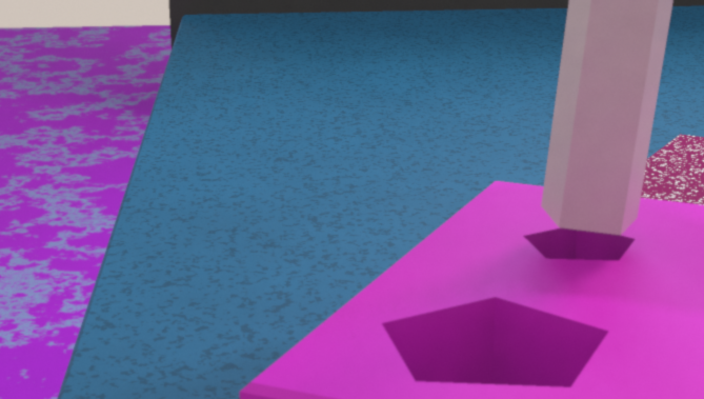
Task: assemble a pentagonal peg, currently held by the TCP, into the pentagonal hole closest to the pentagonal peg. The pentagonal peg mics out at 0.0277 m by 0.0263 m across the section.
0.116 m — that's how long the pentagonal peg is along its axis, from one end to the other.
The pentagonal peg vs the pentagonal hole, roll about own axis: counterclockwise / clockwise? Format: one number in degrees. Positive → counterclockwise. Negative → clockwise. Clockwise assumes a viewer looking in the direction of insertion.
-2
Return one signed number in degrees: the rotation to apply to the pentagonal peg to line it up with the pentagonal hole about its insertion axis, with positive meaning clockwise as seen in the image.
-2
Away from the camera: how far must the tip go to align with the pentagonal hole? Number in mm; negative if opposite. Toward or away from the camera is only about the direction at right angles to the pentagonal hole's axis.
-0.9
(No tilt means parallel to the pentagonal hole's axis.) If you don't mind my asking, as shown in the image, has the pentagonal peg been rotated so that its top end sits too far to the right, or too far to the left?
Its top end sits 5° too far to the right.
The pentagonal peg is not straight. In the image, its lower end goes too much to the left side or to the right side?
left
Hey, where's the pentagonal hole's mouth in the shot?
[579, 243]
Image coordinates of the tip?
[589, 217]
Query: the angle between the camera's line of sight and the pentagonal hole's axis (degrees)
71
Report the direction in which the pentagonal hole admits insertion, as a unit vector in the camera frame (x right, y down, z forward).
[0.00, 0.94, 0.34]
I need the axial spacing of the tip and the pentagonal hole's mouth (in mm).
7.7
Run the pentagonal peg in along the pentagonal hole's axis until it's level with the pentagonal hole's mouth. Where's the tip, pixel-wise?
[587, 242]
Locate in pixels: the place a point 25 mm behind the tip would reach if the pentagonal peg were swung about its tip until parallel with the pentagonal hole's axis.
[593, 132]
